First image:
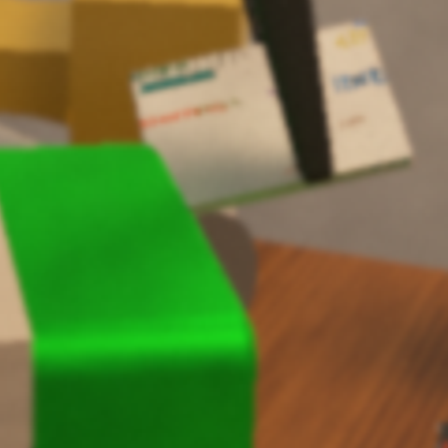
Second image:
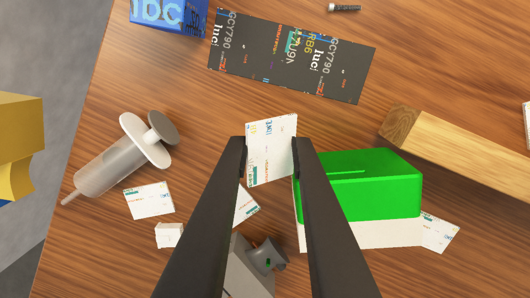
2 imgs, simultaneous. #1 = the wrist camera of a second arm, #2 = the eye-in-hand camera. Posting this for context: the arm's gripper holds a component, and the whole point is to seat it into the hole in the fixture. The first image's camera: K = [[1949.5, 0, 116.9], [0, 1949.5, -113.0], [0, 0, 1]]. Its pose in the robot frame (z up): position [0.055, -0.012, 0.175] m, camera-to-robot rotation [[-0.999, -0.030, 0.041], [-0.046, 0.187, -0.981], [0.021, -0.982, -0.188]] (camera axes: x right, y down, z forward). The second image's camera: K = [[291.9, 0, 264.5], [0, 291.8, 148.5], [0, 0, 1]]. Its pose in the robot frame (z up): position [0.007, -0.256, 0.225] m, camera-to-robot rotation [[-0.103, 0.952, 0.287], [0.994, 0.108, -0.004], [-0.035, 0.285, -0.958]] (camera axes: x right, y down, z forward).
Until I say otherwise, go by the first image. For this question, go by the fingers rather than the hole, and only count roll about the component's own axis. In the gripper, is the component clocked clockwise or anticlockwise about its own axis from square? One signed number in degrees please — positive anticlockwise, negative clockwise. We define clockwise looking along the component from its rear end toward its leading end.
+29
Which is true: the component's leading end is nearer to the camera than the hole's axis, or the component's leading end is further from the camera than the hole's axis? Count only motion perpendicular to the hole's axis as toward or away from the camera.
Further
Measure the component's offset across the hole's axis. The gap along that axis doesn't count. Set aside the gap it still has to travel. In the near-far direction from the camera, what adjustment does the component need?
Move it nearer the camera.
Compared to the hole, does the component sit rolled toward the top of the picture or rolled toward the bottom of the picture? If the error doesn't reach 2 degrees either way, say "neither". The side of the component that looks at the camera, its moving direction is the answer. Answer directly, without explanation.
Down
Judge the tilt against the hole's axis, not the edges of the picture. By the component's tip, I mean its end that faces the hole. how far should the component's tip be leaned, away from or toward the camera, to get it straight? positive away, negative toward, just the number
-11°
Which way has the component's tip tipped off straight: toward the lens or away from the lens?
Away from the lens, by 11°.
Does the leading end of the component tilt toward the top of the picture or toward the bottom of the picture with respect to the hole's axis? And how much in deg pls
11 degrees down
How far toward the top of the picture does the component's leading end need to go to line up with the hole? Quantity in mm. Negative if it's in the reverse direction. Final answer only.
-14.8
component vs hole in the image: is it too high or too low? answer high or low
high
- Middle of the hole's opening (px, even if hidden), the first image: (185, 269)
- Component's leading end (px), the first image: (145, 146)
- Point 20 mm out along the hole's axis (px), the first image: (358, 263)
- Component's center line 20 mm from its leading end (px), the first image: (297, 111)
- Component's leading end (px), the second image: (270, 179)
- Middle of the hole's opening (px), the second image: (339, 173)
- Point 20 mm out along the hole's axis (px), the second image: (338, 133)
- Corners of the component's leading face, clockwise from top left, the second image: (247, 185), (290, 172), (293, 174), (248, 188)
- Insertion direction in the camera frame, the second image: [0.10, 0.96, 0.28]
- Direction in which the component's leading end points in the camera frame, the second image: [-0.01, 0.86, 0.51]
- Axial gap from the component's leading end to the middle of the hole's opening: 0.8 mm
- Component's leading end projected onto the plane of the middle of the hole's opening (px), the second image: (270, 181)
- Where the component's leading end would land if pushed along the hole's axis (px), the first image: (138, 146)
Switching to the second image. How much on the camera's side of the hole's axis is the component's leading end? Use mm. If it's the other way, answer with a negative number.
+5.9
